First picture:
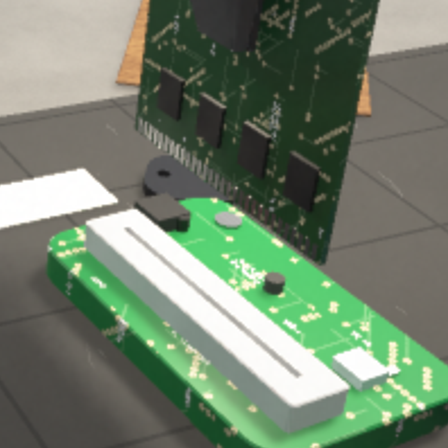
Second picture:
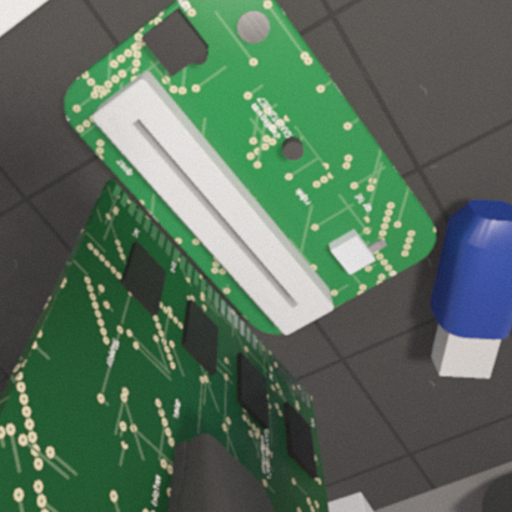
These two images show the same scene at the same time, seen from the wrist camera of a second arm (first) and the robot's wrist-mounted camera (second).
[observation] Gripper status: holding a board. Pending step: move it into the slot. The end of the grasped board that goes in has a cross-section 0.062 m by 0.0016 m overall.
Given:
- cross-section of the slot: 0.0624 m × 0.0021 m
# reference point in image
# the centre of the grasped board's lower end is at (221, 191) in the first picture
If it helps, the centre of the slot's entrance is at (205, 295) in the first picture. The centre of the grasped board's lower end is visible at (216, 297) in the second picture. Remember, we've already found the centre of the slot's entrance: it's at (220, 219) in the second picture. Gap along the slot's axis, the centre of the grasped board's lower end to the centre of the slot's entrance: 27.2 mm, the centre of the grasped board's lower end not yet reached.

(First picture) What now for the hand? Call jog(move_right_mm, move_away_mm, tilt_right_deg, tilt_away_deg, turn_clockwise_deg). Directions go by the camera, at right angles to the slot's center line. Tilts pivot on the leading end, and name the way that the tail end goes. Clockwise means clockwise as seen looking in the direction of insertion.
jog(0.0, 0.0, 0, 0, 0)
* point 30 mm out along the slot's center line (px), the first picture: (223, 179)
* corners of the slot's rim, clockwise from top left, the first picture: (123, 229), (130, 227), (302, 374), (294, 376)
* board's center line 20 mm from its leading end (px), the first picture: (234, 107)
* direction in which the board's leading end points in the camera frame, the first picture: [-0.01, 0.88, 0.47]
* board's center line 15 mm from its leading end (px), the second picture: (213, 359)
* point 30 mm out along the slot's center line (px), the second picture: (216, 307)
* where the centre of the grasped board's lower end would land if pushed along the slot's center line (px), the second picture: (220, 219)
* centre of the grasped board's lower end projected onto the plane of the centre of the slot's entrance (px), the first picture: (205, 295)
